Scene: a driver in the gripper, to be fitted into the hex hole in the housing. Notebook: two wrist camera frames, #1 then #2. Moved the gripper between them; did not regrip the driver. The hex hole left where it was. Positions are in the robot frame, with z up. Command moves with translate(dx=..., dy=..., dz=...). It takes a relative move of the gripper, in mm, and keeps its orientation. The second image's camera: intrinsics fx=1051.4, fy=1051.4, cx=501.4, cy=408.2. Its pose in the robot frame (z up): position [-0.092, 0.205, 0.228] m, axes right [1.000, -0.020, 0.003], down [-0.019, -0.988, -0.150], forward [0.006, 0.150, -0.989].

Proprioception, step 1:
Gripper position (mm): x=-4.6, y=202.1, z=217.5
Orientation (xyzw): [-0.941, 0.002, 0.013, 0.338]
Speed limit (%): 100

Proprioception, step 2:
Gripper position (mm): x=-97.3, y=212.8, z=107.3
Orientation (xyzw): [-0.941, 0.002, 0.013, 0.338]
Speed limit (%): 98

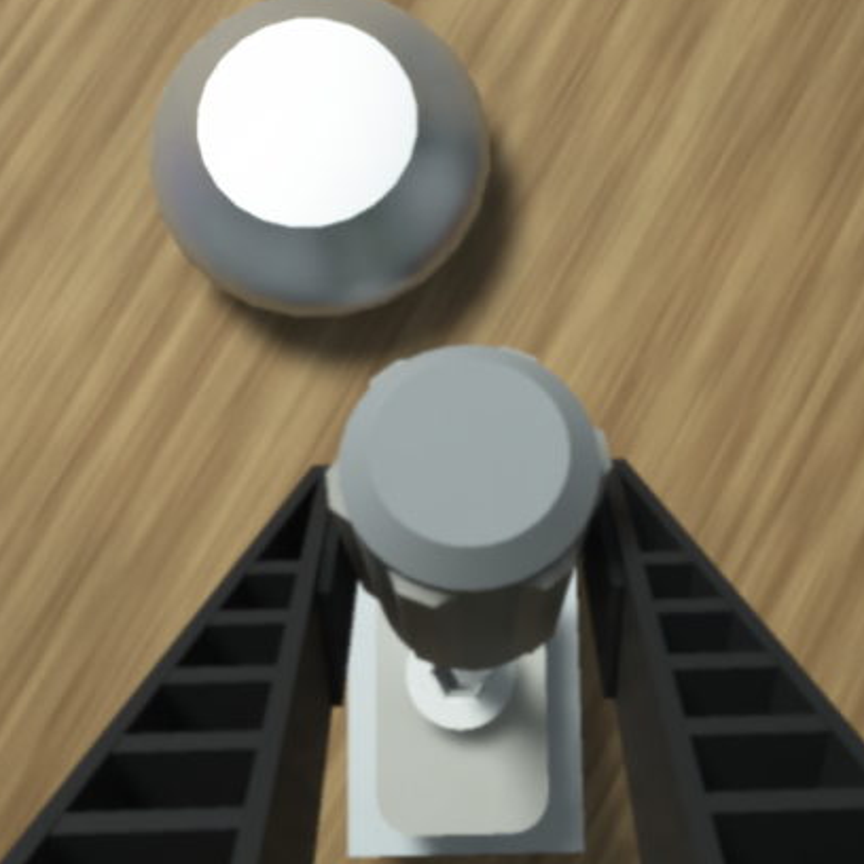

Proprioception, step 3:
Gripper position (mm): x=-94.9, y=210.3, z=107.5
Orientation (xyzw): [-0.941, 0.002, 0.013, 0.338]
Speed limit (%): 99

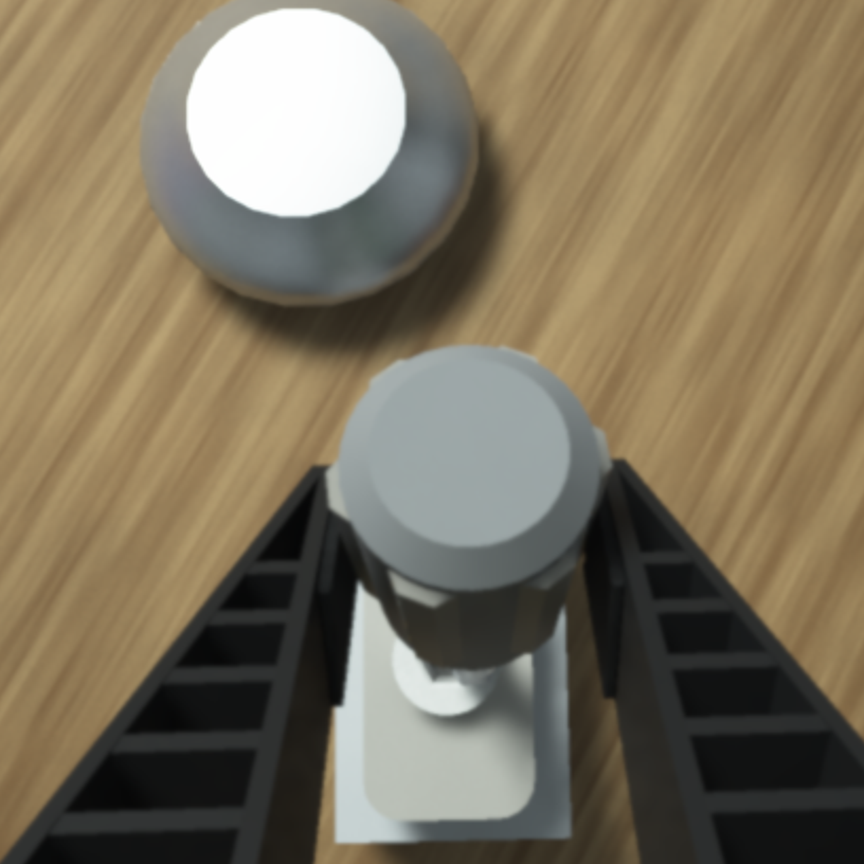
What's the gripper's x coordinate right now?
-94.9

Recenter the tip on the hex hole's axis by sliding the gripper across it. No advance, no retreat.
translate(dx=-4.7, dy=0.2, dz=0.0)

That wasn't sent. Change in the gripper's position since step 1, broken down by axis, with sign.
x=-90.3, y=8.2, z=-110.0

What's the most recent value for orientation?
[-0.941, 0.002, 0.013, 0.338]
